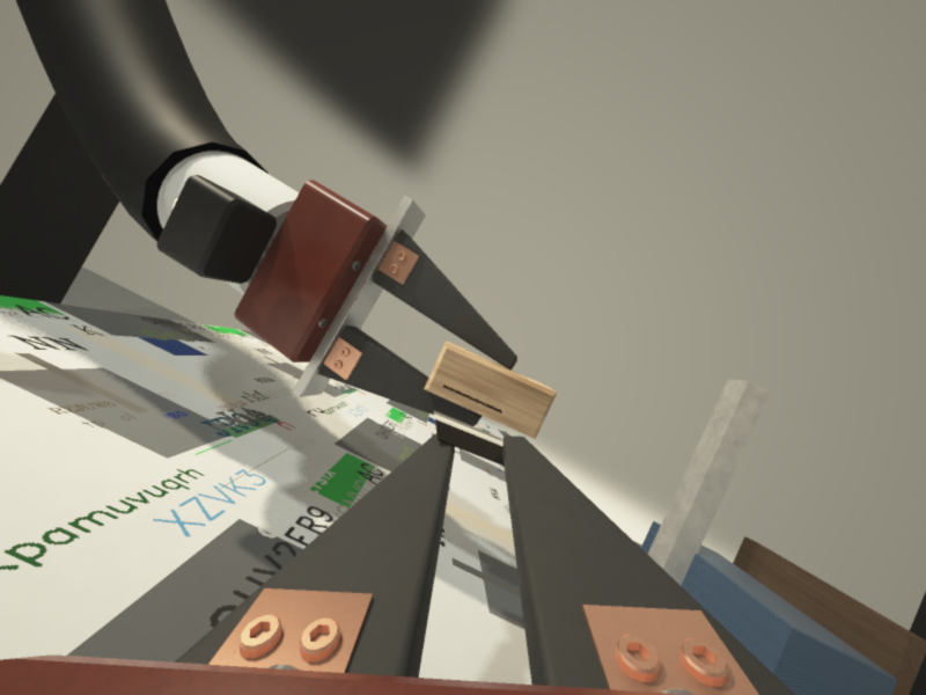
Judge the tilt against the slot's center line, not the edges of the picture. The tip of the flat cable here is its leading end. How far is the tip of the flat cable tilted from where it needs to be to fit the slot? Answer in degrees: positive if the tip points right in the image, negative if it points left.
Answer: -8°
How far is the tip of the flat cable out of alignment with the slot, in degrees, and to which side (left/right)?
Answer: 8 degrees, left
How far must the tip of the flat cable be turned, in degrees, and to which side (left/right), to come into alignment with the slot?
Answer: 8 degrees, right
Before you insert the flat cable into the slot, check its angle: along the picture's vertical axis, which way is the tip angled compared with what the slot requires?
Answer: Up
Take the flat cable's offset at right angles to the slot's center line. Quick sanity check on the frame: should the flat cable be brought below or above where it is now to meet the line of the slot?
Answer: Above
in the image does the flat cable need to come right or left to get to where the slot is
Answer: right
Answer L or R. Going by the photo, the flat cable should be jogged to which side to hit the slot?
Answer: R
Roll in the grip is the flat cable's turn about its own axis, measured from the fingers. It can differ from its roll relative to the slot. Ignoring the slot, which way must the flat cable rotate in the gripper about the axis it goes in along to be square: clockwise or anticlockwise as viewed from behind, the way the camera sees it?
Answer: anticlockwise
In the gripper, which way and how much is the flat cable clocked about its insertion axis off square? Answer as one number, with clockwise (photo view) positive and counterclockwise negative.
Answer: 24°
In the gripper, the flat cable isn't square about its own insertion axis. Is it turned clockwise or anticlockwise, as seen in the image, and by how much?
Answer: clockwise, 24°
